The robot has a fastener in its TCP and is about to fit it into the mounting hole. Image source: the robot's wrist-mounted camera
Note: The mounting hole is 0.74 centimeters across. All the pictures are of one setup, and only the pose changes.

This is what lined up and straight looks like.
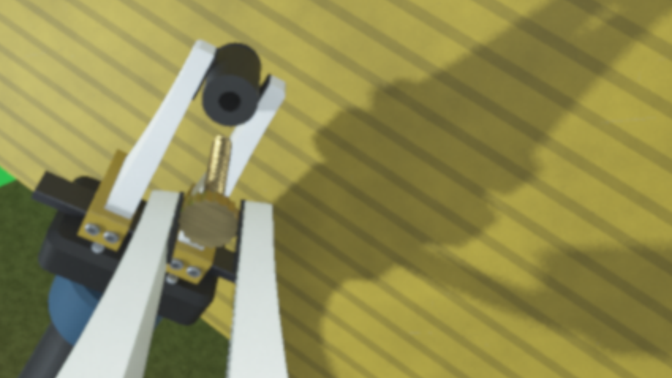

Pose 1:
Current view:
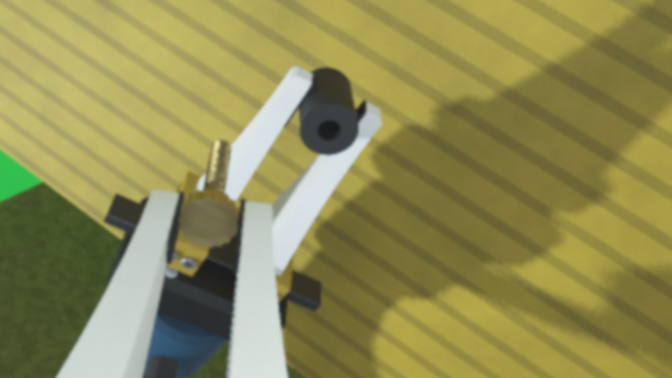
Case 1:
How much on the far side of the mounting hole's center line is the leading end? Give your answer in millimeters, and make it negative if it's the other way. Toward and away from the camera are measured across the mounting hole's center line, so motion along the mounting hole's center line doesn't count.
-4.5
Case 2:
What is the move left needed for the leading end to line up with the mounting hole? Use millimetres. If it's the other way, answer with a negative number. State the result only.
-32.0
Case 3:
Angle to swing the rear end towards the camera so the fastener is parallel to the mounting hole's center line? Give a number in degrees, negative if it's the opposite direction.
-2.8
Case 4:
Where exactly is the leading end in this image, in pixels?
(221, 147)

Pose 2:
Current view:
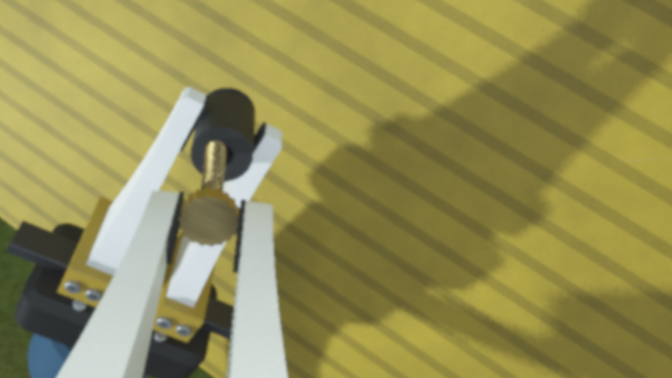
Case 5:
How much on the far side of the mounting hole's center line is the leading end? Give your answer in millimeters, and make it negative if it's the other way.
-2.7
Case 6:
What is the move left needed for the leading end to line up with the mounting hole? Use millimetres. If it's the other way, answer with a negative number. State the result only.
-1.8
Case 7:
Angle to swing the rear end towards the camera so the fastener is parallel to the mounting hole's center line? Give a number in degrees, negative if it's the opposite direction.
-3.2
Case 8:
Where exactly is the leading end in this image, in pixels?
(216, 149)

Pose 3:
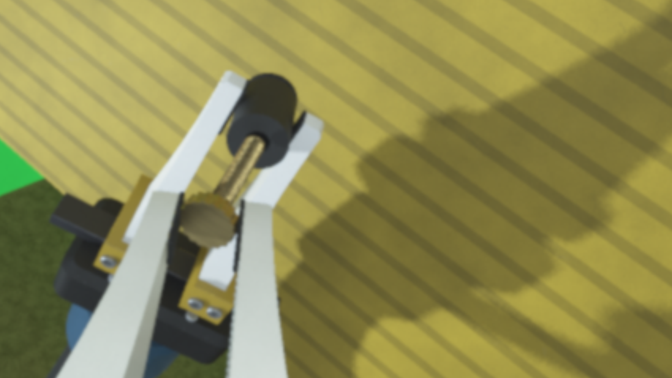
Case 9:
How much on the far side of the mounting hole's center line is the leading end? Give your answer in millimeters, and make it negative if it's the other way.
-1.4
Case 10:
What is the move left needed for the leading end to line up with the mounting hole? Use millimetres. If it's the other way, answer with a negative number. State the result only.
-0.6
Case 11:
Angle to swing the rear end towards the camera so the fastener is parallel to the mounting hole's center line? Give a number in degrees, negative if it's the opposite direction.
3.3
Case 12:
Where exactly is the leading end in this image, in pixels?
(254, 144)

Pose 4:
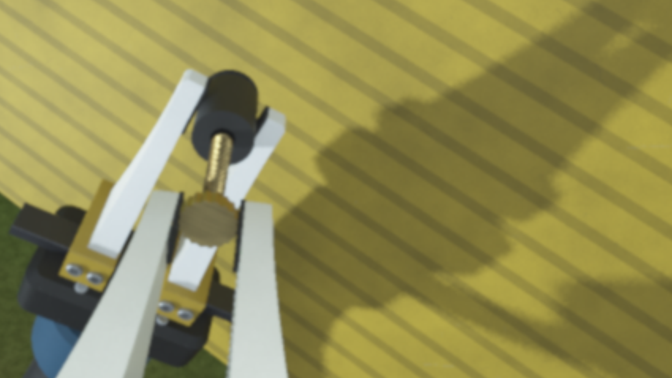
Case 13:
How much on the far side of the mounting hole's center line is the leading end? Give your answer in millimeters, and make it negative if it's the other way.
0.0
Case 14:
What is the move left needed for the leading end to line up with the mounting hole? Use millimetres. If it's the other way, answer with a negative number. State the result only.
0.0
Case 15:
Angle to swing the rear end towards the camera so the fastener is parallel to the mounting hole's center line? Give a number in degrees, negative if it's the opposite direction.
0.2
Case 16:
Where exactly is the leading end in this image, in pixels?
(222, 142)

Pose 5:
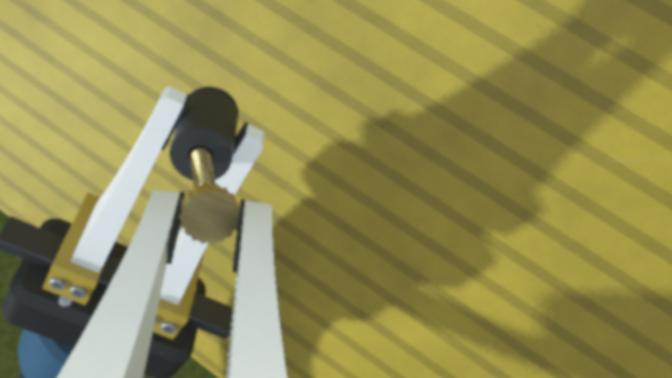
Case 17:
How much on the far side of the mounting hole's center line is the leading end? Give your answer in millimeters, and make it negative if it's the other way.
0.1
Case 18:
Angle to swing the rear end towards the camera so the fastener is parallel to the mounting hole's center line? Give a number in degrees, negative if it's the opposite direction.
-12.0
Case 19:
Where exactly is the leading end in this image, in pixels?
(200, 158)

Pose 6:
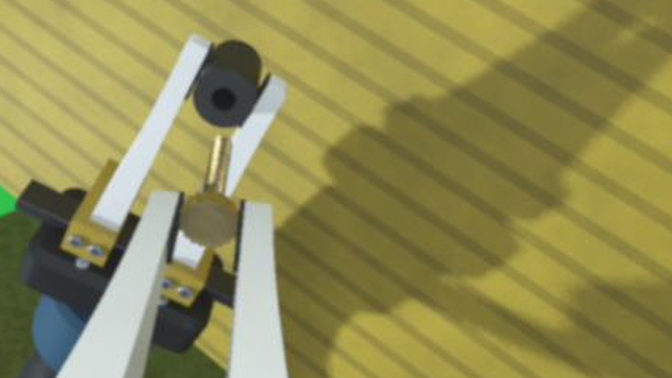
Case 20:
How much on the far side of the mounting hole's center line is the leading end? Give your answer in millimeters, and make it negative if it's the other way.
8.5
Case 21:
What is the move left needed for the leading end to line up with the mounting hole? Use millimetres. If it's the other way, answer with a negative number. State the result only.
3.4
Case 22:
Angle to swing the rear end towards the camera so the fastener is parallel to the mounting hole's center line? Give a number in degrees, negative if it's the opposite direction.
3.0
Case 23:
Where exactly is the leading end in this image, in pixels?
(222, 143)

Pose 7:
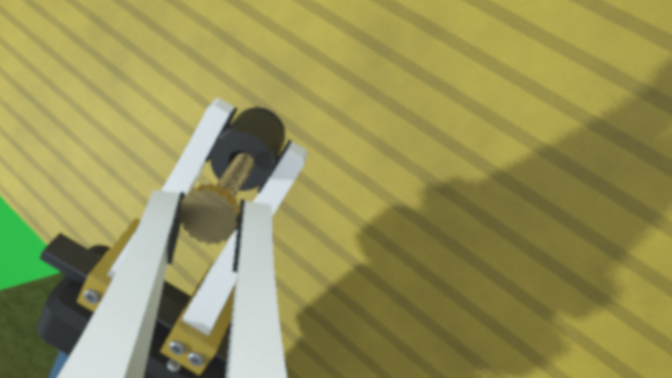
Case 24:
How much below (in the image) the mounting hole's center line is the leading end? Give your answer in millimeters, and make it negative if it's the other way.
-0.9
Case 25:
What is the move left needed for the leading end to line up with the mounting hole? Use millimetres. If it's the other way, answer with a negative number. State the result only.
1.9
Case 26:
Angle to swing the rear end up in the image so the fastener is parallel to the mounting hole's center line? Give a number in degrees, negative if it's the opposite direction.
-0.1
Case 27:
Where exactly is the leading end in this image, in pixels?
(244, 162)
